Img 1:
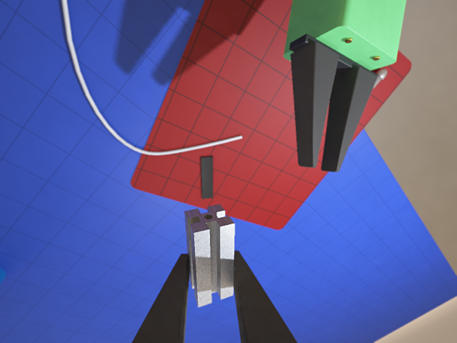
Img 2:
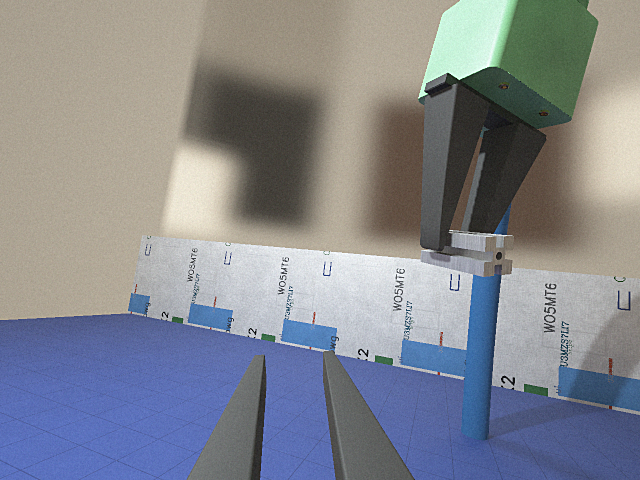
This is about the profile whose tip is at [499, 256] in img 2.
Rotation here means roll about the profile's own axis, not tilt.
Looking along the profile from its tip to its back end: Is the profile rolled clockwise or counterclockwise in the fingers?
counterclockwise
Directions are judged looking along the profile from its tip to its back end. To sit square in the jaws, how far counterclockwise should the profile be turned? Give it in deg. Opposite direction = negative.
-17
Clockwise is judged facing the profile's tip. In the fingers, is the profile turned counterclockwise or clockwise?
counterclockwise
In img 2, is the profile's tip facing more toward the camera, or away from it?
toward
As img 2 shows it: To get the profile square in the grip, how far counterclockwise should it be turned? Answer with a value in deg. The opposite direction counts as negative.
-17
